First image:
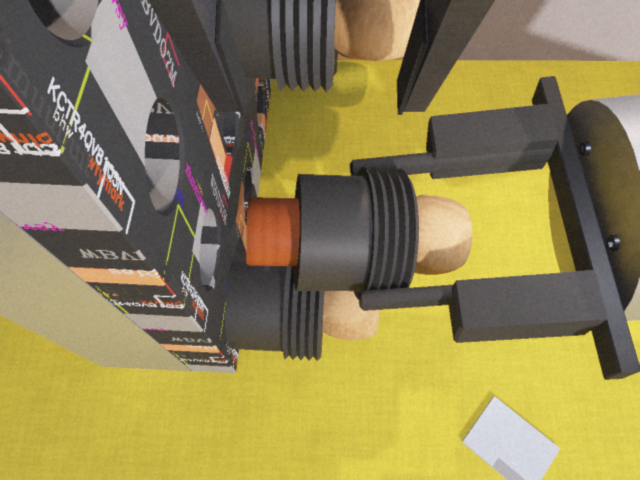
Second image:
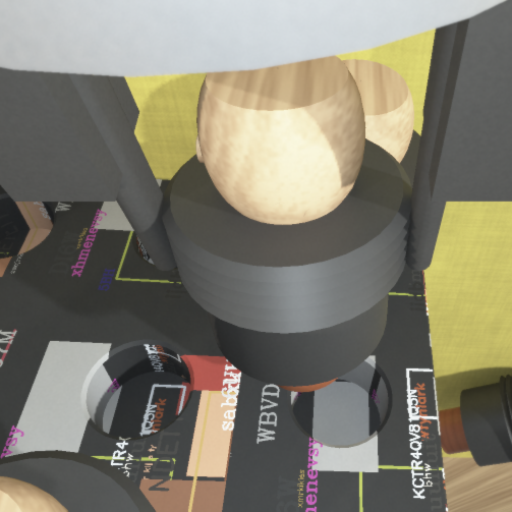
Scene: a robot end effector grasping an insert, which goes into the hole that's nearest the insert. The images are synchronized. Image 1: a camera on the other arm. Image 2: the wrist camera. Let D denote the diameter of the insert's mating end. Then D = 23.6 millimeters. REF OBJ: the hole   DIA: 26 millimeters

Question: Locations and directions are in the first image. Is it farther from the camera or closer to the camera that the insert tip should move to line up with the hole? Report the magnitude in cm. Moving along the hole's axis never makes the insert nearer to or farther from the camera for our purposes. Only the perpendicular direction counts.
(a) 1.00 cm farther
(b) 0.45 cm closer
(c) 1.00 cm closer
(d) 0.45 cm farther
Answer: c

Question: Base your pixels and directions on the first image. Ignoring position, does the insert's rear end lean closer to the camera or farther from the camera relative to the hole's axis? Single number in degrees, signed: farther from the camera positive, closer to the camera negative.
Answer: 8

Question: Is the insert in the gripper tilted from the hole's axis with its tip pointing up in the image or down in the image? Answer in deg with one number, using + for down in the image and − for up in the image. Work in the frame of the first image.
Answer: 2

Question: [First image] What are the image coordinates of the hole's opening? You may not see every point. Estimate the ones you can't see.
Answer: (211, 248)

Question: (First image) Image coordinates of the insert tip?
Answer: (247, 231)

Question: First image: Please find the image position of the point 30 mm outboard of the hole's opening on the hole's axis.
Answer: (302, 253)

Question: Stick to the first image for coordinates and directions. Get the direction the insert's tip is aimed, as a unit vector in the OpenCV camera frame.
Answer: [-0.99, -0.02, -0.12]

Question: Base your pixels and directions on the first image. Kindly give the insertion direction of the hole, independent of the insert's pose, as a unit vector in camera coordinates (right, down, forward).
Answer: [-1.00, -0.05, 0.02]

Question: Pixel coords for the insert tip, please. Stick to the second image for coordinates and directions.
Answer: (304, 353)

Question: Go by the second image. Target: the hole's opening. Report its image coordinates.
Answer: (340, 395)

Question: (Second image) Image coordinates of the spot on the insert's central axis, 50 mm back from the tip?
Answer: (289, 201)

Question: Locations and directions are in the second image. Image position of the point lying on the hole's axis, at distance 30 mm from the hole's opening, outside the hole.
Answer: (350, 338)

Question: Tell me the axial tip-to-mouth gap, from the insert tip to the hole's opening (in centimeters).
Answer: 0.99 cm

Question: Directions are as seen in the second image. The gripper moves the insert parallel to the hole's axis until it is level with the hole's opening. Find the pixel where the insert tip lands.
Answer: (303, 371)

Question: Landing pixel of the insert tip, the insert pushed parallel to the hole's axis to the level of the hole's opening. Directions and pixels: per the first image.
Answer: (218, 229)

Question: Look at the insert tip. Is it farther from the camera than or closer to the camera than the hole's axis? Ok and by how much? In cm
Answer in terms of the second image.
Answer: farther, 0.58 cm

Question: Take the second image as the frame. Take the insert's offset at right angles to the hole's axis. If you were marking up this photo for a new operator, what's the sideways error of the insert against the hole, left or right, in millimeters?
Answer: Left, 10.4 mm

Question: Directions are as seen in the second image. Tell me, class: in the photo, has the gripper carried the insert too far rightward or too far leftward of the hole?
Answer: It has carried it too far leftward.
